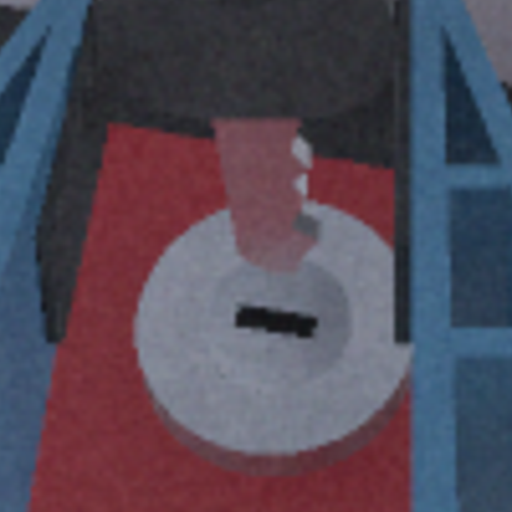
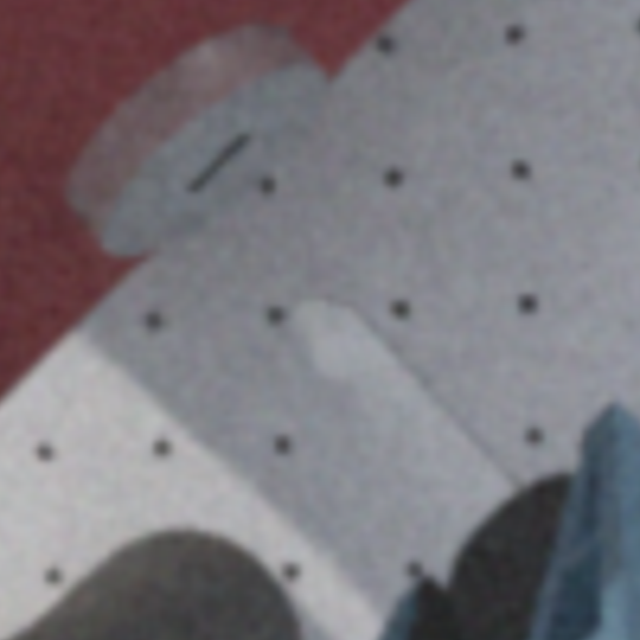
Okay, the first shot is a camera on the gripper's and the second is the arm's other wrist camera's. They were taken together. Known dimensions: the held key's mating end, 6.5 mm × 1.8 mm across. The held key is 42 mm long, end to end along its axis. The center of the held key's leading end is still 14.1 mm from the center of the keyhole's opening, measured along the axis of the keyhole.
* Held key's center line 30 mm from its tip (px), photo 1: x=251, y=45
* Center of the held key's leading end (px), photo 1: x=284, y=263
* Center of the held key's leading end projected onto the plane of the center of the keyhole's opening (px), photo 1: x=293, y=344

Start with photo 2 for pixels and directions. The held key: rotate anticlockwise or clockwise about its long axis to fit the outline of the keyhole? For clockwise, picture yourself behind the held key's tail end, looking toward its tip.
Clockwise
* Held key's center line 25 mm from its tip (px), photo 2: x=509, y=530
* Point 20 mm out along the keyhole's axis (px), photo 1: x=261, y=202
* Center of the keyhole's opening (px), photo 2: x=218, y=163
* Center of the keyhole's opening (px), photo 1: x=276, y=321
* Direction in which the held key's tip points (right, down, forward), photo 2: [-0.67, -0.74, 0.04]
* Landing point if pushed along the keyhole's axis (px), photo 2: x=194, y=176

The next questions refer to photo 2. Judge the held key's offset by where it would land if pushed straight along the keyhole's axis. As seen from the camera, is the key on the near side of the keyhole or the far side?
near
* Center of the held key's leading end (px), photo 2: x=305, y=305
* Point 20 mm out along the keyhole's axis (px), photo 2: x=374, y=343

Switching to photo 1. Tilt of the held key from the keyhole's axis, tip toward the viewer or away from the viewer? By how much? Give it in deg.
Toward, 1°
